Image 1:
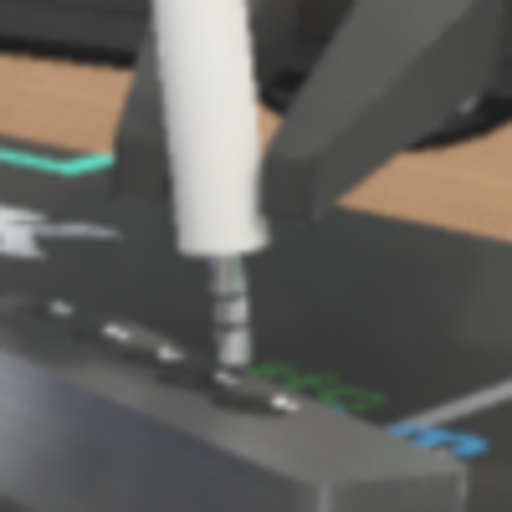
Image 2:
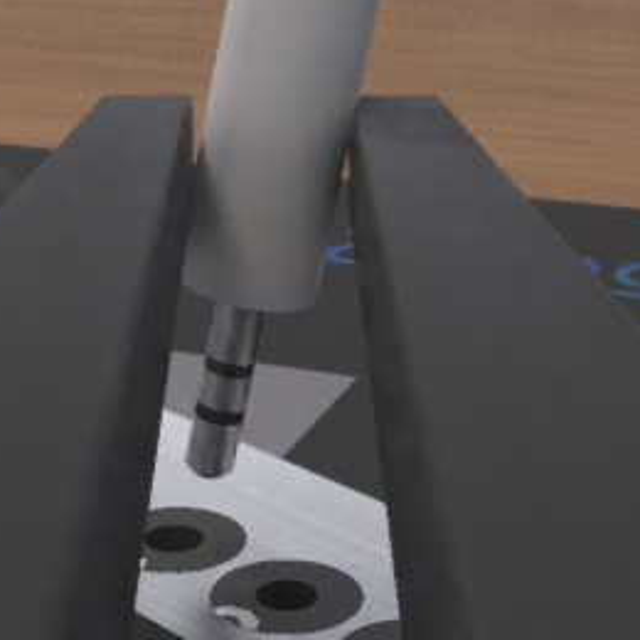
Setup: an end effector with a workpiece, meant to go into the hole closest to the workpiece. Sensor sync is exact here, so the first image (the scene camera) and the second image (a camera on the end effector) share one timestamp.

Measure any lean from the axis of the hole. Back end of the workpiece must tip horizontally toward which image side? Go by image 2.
Left
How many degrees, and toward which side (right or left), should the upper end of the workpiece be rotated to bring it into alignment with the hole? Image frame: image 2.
11° to the left
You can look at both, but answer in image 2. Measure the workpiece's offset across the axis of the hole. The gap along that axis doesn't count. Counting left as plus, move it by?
2.4 mm
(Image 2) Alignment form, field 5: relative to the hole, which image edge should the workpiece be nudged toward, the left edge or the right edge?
Left edge
